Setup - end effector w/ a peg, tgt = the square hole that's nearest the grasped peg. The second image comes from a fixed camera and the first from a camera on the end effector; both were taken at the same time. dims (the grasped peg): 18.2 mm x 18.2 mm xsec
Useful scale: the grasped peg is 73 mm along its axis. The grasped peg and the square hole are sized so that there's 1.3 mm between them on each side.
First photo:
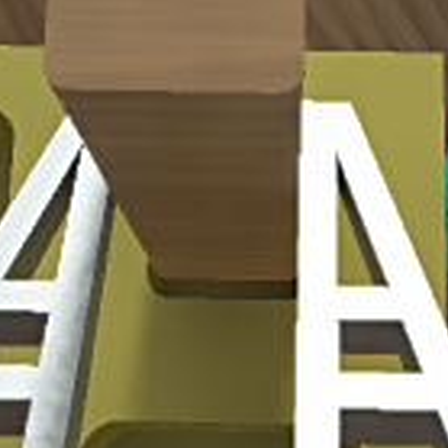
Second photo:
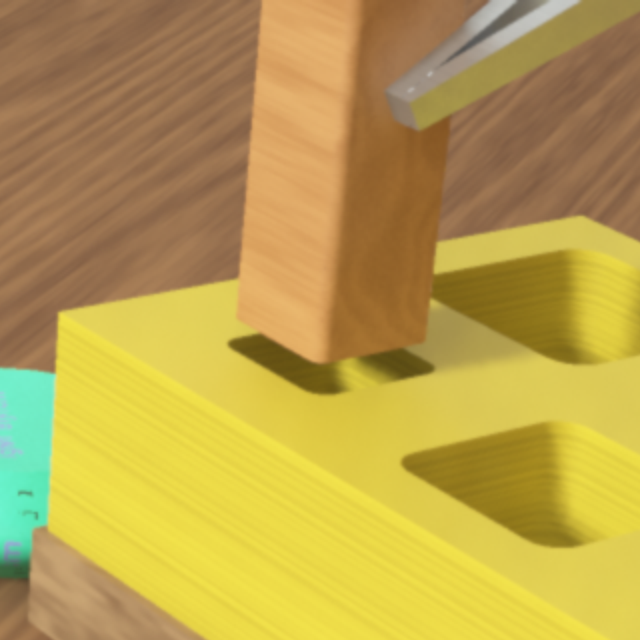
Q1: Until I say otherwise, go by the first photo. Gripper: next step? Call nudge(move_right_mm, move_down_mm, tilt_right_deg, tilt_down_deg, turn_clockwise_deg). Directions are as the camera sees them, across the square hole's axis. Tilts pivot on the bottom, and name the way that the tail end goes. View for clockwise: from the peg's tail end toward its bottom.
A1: nudge(0.0, 0.5, 0, 0, 0)

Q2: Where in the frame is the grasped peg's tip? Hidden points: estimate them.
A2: (228,208)

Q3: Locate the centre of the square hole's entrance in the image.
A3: (230,219)

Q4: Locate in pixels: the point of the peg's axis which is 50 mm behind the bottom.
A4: (200,77)

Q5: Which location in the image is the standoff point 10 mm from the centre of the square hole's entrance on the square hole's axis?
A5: (226,200)

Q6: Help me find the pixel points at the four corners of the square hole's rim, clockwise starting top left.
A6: (153,140), (312,143), (309,301), (145,297)

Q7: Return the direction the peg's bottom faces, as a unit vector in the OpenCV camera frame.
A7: [0.02, 0.28, 0.96]

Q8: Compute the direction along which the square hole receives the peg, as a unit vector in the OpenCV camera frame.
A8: [0.02, 0.28, 0.96]

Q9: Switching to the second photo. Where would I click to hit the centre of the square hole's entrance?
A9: (331,356)

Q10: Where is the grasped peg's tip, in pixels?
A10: (330,328)

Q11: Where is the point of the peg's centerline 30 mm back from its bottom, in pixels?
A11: (353,96)

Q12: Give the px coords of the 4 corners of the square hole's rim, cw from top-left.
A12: (217,341), (343,316), (445,370), (317,398)

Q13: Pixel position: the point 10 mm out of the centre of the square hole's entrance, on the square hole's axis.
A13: (338,281)

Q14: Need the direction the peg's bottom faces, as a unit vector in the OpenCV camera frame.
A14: [-0.08, 0.87, 0.48]

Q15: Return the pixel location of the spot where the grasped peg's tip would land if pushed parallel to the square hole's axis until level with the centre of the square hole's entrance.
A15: (327,356)

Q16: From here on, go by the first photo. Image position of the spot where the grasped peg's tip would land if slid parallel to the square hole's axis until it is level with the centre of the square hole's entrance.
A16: (230,215)

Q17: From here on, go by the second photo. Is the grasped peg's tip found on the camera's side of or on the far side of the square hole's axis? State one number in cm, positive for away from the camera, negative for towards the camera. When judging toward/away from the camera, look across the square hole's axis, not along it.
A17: -0.04

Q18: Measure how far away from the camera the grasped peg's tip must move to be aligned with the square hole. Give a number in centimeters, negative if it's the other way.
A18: +0.04
